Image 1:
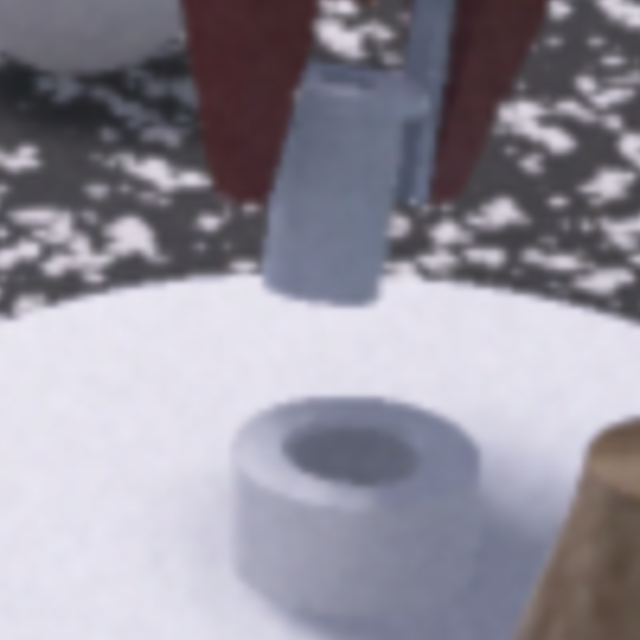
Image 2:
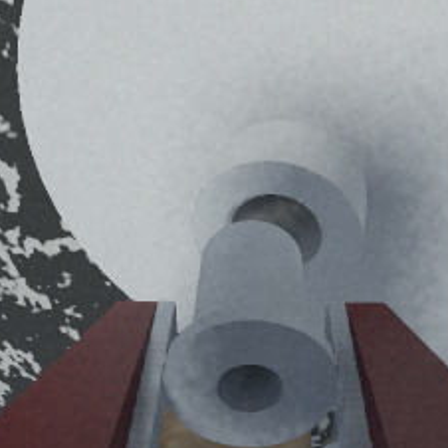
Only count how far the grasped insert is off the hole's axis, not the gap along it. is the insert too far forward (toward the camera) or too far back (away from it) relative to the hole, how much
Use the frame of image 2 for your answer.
too far forward, 6.5 mm
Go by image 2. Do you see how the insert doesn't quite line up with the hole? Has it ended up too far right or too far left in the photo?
It's ended up too far left.
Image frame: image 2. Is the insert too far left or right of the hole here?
left
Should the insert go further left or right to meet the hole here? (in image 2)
right
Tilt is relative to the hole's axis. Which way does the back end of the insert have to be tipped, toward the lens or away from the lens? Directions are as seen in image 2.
Away from the lens
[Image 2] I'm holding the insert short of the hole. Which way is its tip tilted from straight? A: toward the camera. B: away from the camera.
B
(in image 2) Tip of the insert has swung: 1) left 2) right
1
